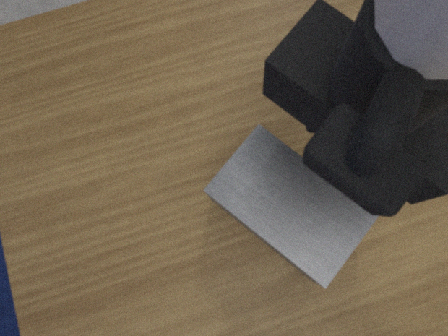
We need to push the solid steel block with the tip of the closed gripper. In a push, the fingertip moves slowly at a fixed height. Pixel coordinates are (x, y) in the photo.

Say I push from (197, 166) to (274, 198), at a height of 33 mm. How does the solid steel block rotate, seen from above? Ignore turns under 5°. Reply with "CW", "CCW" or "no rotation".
no rotation
